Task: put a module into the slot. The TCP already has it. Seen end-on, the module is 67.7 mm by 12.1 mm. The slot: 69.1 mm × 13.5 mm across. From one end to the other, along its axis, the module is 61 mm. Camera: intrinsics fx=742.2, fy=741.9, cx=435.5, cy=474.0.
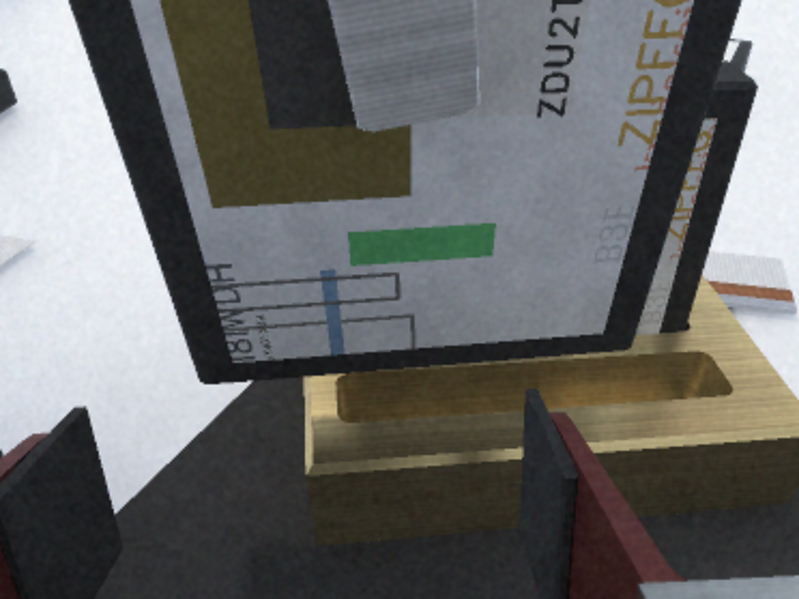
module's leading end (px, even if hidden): (417, 344)
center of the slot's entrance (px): (534, 384)
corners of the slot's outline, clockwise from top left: (334, 374), (707, 350), (738, 395), (338, 424)
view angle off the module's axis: 46.1°
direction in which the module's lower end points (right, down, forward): [-0.02, 0.59, 0.81]
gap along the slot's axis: 0.011 m
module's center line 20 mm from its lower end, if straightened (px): (418, 224)
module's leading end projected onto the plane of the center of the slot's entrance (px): (417, 399)
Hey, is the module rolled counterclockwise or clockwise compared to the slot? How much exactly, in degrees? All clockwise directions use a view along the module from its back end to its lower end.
0.0°
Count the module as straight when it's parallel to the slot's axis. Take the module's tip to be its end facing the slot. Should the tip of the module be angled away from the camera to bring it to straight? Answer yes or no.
no
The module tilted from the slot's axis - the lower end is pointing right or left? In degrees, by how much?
0.8° left
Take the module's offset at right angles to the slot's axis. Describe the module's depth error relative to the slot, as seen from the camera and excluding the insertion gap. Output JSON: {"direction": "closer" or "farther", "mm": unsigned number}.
{"direction": "closer", "mm": 6}
